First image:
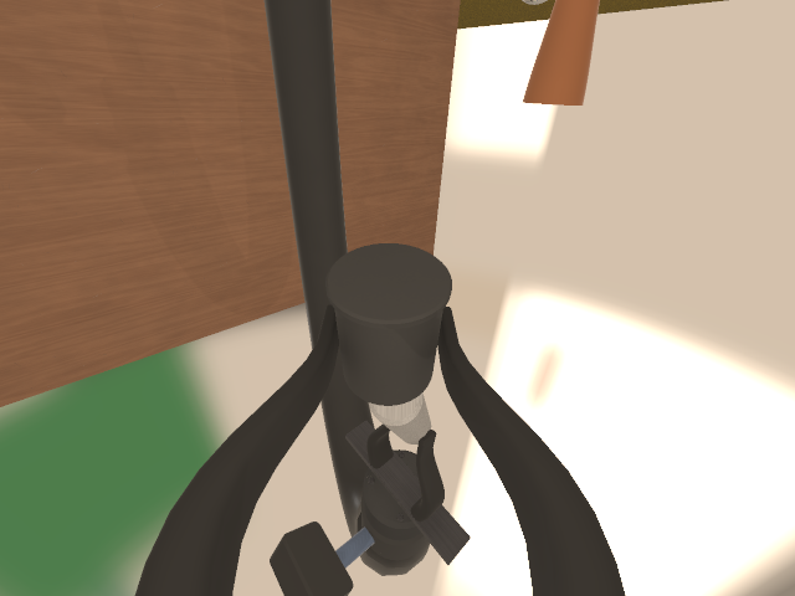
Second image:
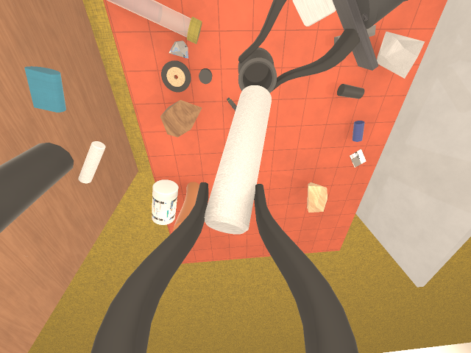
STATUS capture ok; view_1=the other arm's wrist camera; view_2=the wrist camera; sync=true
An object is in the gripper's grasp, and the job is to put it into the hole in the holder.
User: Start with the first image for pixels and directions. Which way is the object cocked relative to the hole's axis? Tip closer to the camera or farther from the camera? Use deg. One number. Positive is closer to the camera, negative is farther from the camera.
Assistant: +20

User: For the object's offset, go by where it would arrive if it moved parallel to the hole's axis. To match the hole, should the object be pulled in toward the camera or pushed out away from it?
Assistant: Pulled in

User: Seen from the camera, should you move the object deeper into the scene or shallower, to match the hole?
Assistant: Shallower

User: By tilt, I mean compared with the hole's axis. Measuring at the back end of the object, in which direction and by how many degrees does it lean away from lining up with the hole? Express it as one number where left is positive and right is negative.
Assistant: -8°

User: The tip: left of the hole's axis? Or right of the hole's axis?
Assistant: right

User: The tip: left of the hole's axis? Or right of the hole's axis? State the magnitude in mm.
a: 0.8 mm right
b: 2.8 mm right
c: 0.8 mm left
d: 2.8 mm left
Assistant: b
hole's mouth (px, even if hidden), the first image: [388, 365]
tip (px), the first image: [394, 395]
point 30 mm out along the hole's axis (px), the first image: [387, 408]
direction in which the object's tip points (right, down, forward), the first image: [-0.12, -0.46, -0.88]
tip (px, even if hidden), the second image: [256, 97]
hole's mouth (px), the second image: [257, 79]
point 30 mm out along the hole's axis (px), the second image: [259, 91]
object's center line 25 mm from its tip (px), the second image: [250, 121]
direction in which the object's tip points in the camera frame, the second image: [0.21, -0.85, 0.48]
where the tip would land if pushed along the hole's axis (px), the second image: [254, 86]
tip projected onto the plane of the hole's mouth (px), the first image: [396, 354]

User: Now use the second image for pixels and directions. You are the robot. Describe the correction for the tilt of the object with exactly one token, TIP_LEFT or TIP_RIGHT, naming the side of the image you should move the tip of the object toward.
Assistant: TIP_LEFT

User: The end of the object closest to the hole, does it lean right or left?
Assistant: It leans right.
